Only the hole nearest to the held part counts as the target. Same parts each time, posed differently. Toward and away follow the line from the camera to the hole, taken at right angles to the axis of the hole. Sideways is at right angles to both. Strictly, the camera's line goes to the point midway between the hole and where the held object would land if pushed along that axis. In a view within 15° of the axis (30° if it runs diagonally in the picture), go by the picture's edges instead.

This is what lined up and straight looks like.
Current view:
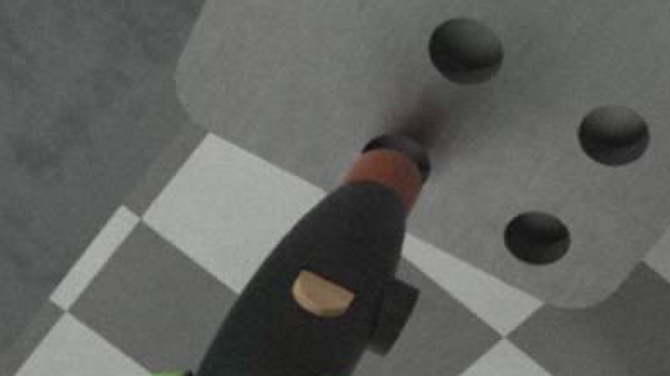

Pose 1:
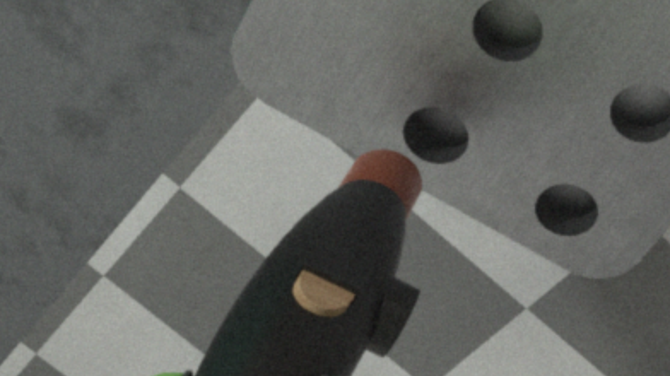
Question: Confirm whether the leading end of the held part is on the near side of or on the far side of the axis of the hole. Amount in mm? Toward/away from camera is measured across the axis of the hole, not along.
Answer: 3.7 mm to the far side

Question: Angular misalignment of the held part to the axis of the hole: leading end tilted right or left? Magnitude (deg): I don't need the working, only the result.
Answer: 0°

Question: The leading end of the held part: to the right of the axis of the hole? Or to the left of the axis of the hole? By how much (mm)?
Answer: 5.0 mm left

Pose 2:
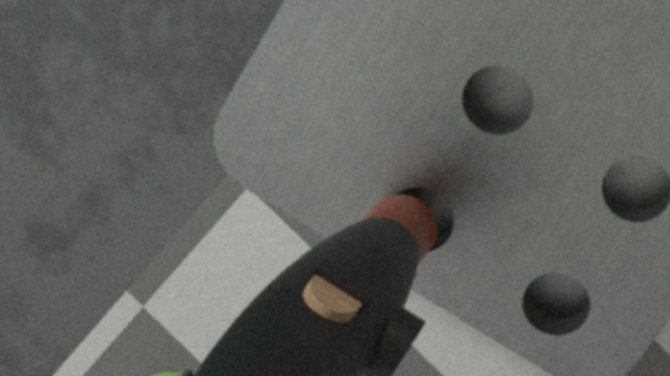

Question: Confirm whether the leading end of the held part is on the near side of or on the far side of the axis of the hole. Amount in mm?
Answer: 1.8 mm to the far side

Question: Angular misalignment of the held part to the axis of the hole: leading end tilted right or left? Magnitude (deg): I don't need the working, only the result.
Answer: 1° right

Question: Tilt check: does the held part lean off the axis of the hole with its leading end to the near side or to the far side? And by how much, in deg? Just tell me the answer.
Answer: 2° to the near side

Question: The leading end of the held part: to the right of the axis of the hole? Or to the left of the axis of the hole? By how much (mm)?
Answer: 2.1 mm left

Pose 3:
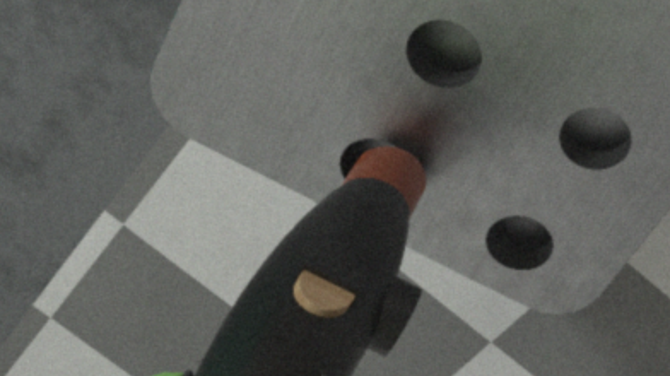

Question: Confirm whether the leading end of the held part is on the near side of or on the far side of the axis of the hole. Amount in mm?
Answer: 3.1 mm to the near side

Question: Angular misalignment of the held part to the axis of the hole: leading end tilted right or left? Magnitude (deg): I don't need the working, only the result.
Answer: 0°

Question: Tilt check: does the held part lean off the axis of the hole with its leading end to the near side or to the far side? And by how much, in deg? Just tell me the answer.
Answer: 1° to the near side

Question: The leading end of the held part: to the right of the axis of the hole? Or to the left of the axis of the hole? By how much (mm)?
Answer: 4.0 mm right
